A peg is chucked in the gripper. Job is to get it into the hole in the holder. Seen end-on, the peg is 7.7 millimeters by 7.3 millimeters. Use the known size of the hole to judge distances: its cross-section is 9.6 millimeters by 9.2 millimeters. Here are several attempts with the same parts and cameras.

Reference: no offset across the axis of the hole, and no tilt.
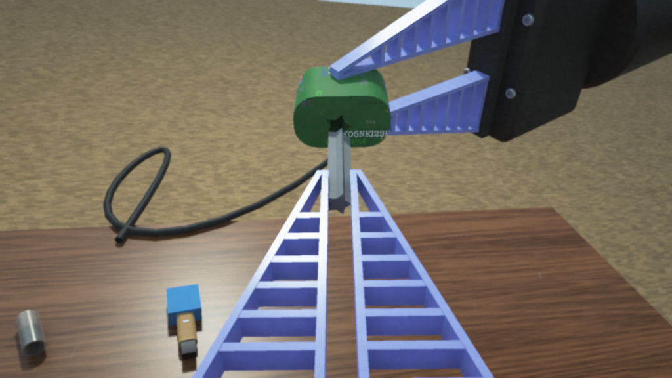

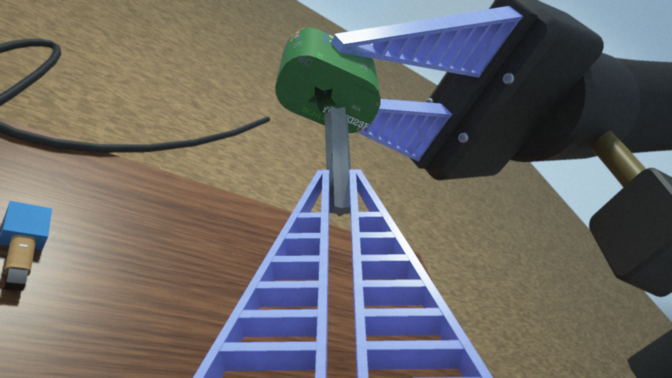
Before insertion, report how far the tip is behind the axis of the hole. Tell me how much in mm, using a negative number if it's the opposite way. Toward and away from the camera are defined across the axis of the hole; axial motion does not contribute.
3.9

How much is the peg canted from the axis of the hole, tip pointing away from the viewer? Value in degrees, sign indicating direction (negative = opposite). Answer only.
-24

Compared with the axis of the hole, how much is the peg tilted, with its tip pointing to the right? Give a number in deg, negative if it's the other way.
-3

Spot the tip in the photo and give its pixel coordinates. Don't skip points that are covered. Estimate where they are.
(336, 112)

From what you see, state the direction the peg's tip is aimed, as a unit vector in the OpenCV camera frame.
[-0.04, -0.89, 0.46]

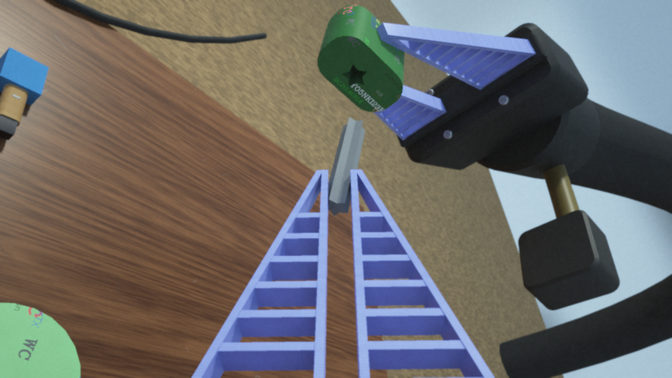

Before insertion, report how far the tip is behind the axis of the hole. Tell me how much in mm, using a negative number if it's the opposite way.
2.4

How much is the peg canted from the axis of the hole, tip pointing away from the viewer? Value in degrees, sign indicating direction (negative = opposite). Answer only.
-4

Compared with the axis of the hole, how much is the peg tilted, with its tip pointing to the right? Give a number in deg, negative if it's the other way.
3

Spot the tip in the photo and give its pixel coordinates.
(354, 125)

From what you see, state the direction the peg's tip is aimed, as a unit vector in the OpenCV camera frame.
[0.18, -0.75, 0.63]

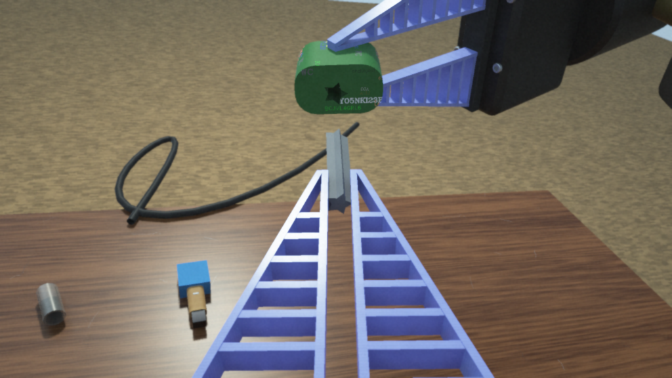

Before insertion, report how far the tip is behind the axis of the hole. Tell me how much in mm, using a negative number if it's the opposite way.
1.9

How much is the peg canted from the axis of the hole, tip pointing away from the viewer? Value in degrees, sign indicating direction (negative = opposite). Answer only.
1

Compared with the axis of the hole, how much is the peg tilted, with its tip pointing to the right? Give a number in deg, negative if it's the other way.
-2

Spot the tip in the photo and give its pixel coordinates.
(335, 138)

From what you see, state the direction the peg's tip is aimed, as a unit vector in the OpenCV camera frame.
[-0.03, -0.61, 0.79]

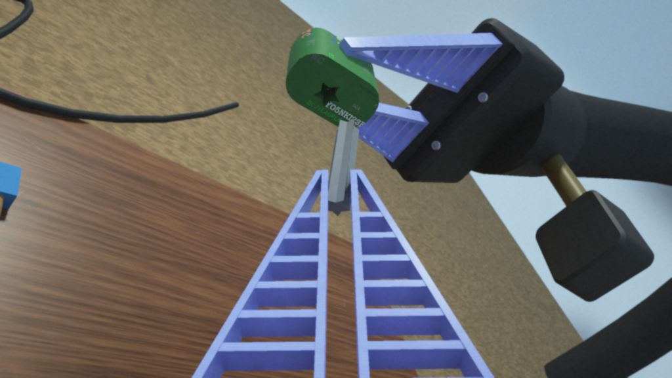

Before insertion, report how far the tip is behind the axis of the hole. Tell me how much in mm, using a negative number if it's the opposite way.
4.6

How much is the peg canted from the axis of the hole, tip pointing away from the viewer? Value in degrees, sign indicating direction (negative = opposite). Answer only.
-9

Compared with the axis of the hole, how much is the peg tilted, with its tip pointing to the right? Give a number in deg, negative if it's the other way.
8

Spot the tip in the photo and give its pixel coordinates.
(347, 127)

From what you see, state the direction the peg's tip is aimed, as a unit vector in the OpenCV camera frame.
[0.11, -0.74, 0.66]

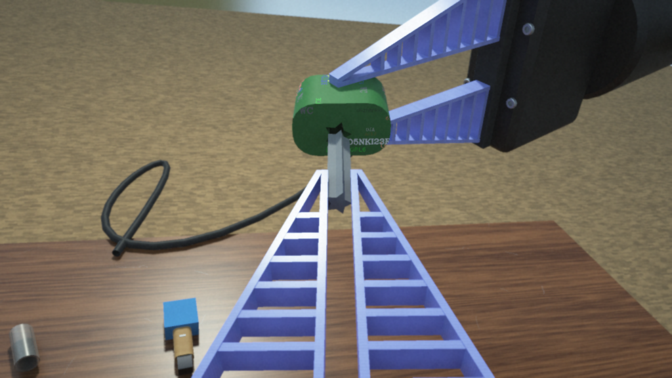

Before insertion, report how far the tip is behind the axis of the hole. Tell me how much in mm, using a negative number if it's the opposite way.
0.0

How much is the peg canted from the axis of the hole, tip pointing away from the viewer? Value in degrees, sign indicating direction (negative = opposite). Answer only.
0

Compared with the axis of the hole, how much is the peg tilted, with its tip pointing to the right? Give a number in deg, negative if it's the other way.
0

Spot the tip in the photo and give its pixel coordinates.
(337, 139)

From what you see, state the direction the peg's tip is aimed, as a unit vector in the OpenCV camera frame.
[0.00, -0.60, 0.80]

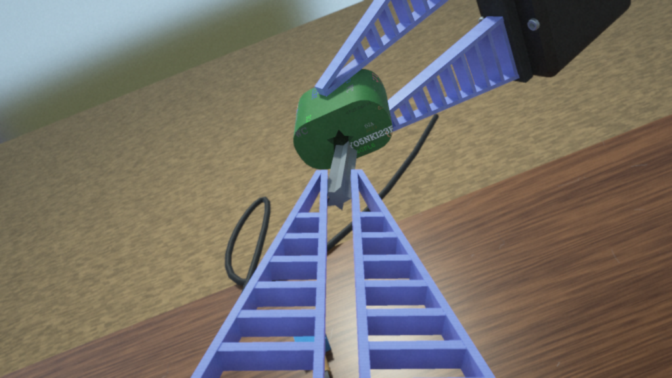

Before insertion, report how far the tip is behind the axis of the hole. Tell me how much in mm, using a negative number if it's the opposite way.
3.3

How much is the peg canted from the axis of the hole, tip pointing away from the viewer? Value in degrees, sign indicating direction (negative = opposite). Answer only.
12

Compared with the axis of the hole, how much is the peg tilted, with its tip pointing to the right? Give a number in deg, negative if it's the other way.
5

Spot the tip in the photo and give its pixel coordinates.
(345, 151)

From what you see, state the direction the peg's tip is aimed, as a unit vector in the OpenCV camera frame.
[0.09, -0.45, 0.89]

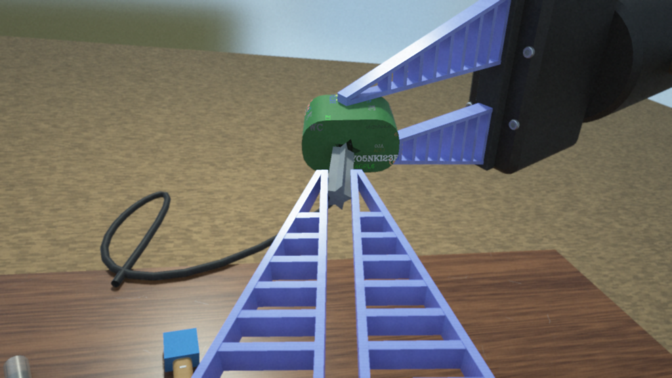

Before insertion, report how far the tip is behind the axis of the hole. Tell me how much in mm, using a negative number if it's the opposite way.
-0.6

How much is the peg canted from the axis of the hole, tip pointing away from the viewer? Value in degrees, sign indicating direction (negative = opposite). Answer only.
7

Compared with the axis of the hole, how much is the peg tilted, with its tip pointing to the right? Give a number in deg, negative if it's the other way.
3

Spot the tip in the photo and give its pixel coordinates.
(342, 152)

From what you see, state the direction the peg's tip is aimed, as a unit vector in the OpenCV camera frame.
[0.05, -0.43, 0.90]
